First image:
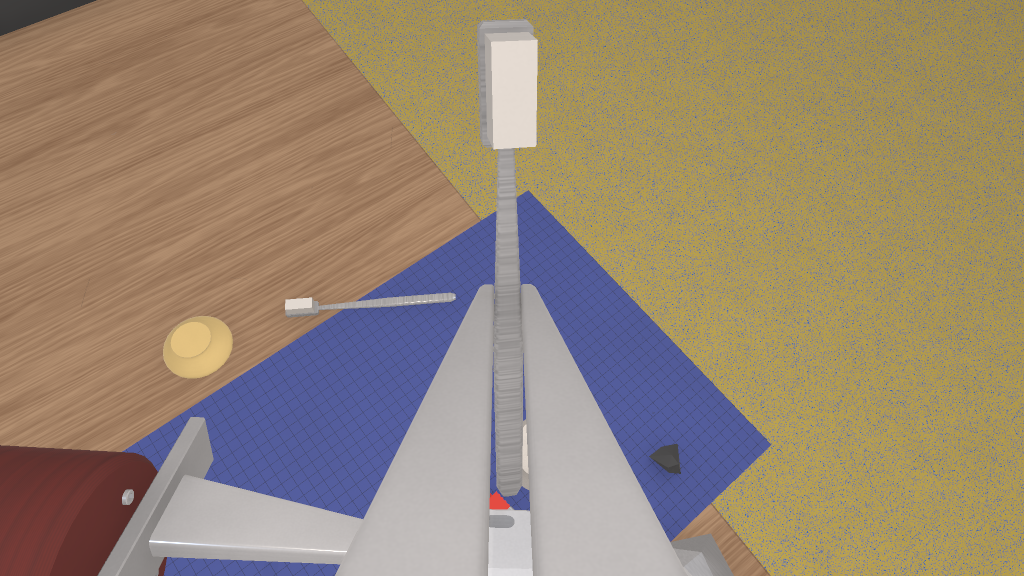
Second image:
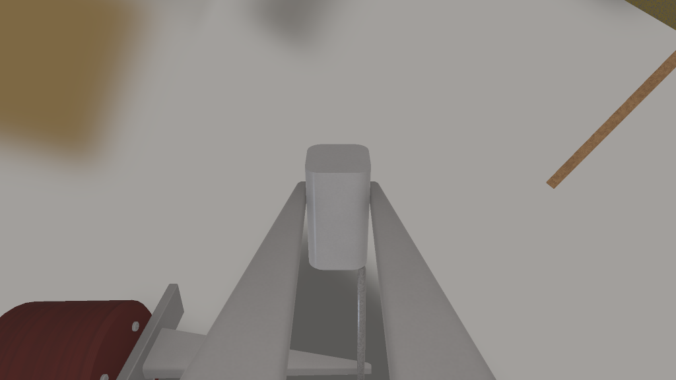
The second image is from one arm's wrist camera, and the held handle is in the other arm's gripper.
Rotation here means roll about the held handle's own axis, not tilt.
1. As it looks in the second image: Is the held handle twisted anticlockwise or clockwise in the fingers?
Clockwise
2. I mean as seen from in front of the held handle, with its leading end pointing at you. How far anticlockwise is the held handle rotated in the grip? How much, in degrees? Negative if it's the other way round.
-9
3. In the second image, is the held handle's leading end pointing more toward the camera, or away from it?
Toward
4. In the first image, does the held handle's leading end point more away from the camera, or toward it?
Away
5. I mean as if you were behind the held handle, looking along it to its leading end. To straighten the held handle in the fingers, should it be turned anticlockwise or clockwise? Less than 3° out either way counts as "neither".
Clockwise
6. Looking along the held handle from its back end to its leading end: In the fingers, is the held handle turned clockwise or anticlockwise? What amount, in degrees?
Anticlockwise, 9°
